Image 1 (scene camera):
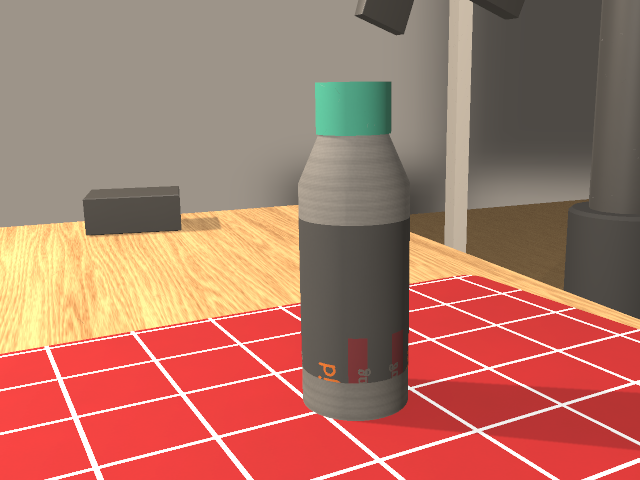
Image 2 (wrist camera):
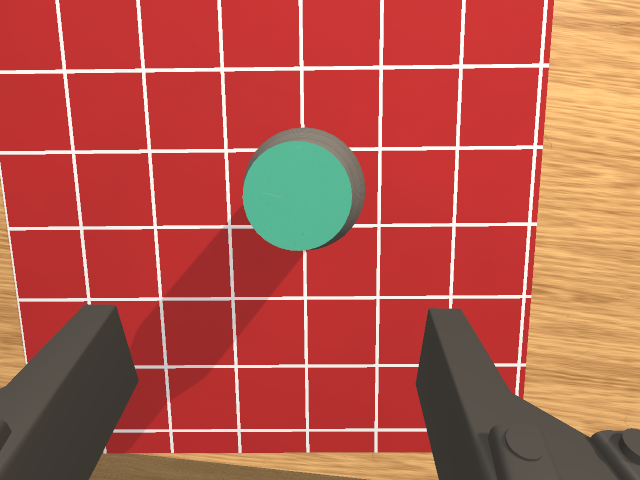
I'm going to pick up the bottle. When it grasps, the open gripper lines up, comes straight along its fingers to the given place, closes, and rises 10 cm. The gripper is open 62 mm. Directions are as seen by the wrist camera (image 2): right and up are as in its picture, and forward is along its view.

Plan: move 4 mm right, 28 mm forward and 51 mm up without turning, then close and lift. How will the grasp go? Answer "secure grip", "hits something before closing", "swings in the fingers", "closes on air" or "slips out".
secure grip

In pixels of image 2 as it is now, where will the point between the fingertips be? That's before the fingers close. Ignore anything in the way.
(299, 137)

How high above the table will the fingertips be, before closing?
112 mm
